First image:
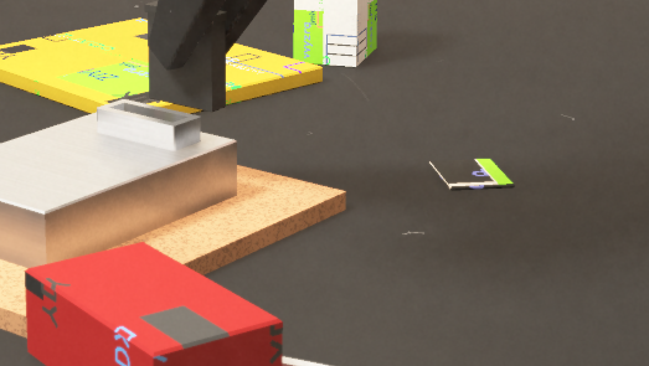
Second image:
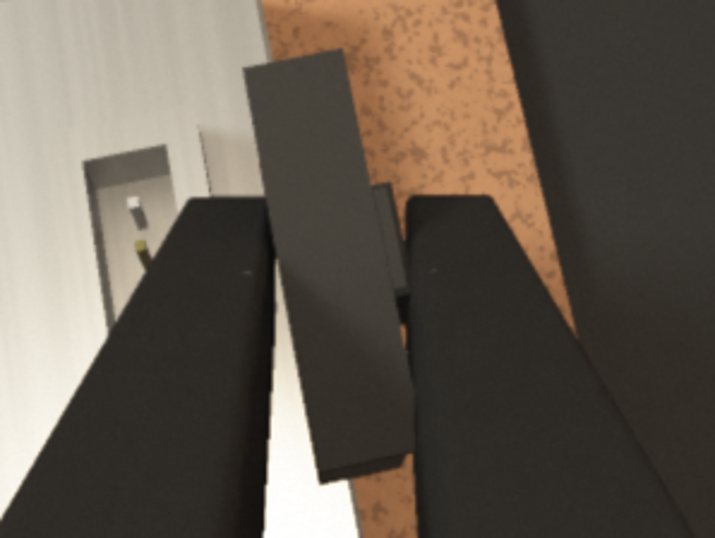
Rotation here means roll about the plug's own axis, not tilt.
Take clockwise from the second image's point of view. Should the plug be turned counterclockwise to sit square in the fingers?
No
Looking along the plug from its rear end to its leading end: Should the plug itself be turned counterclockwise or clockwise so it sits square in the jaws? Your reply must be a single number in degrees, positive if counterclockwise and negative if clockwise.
-11.3
